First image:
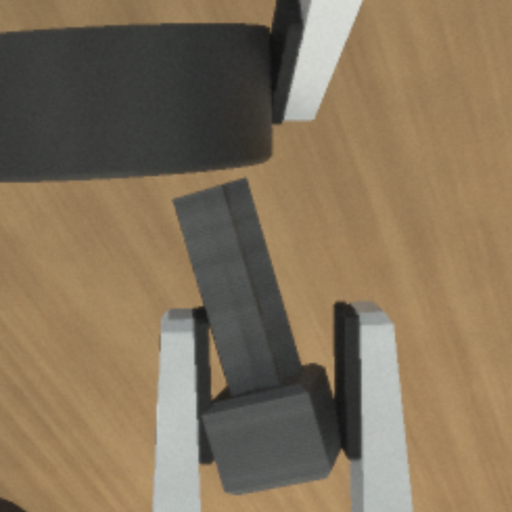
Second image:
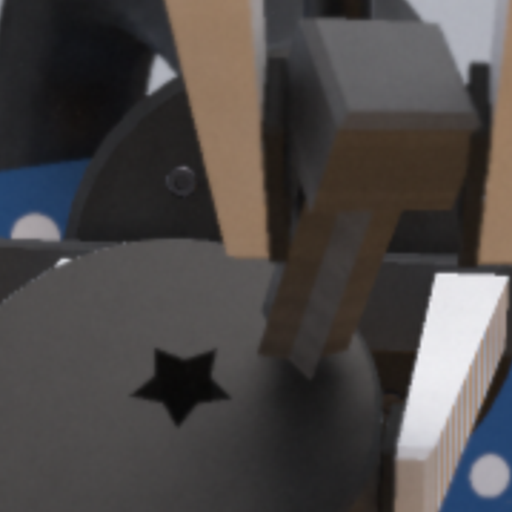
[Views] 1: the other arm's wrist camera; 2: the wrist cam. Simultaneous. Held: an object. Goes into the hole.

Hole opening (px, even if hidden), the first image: [108, 168]
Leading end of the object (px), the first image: [205, 189]
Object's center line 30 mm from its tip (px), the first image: [275, 427]
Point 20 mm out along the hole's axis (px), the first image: [116, 327]
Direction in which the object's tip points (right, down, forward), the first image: [-0.29, -0.96, -0.04]
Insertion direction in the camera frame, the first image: [-0.05, -0.99, -0.15]
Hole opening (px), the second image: [182, 383]
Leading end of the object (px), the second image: [298, 340]
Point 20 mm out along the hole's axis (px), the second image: [161, 256]
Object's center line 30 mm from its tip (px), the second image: [376, 117]
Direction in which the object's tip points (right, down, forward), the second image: [-0.26, 0.57, 0.78]
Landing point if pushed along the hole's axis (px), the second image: [299, 356]
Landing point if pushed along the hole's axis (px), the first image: [204, 166]
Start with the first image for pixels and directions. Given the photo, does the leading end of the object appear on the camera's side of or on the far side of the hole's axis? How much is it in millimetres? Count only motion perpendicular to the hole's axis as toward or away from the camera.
Camera's side, 3.7 mm
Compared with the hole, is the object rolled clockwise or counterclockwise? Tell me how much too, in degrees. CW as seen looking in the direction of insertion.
Counterclockwise, 16°
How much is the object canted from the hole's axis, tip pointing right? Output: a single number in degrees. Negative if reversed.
-14
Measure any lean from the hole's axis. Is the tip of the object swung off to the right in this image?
No.
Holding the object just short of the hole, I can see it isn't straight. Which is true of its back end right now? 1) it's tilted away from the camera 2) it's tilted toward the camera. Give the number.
2
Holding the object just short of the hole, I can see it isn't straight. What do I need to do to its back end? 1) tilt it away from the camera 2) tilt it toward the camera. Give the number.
1
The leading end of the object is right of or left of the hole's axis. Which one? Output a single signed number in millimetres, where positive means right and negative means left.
11.7
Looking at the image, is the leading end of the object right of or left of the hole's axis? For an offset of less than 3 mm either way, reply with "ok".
Right
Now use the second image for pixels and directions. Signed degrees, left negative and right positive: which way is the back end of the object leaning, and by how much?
+15°
